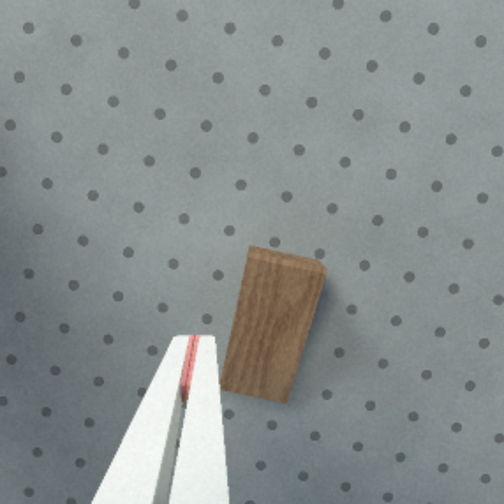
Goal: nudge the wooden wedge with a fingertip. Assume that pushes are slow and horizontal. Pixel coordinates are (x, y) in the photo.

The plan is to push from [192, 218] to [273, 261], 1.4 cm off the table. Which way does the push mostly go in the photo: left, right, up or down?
right

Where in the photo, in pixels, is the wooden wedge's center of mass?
[273, 310]

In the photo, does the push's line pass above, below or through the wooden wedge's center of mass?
Above it

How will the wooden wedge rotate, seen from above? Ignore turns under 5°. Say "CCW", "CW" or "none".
CW
